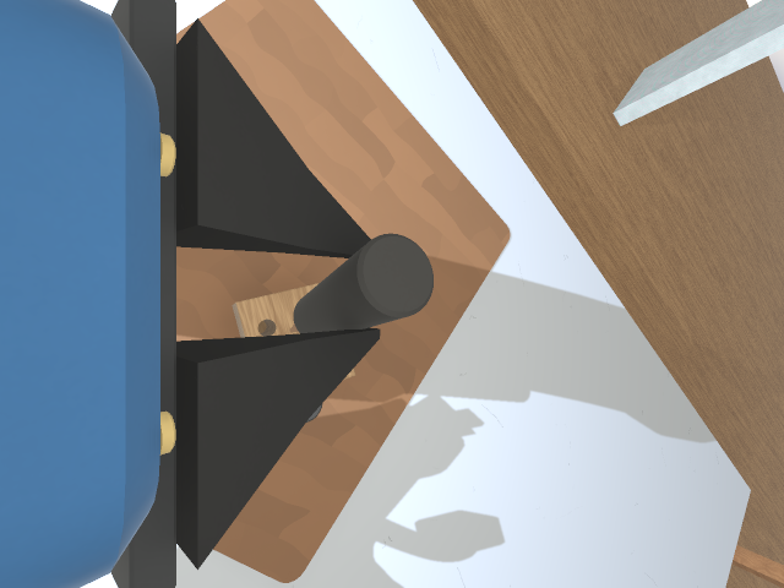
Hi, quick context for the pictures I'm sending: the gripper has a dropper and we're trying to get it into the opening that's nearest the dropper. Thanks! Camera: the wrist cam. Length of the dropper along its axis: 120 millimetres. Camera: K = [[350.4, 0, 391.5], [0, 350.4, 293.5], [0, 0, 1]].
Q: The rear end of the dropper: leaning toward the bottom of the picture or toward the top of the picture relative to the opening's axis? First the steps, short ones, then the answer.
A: Tip at (291, 330)
50 mm back along its center line: (316, 317)
If it were straight, that would be at (317, 333)
The difference has a component of 16.4 px toward the top of the picture
At about 2.6 px/mm, that's 16.4 / 2.6 = 6.3 mm
Its rear end leans asin(6.3 / 50) = 7° that way, so its tip points toward the bottom of the picture
Answer: Up
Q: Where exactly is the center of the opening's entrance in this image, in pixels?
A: (267, 327)
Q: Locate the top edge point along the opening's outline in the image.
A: (267, 319)
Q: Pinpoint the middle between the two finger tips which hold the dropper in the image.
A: (374, 294)
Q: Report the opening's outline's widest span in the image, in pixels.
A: 18 px
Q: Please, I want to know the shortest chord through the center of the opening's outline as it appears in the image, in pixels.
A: 17 px
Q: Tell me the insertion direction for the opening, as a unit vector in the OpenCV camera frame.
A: [-0.45, 0.07, 0.89]
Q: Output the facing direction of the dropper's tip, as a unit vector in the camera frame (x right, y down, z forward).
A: [-0.44, 0.19, 0.88]
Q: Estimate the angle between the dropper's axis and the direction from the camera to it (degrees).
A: 12°
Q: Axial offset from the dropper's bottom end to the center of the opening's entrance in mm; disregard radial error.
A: Hard to tell when looking along the axis: about 55 to 81 mm. A look from the side would help.
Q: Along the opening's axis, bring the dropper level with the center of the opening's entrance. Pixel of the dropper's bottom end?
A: (273, 327)
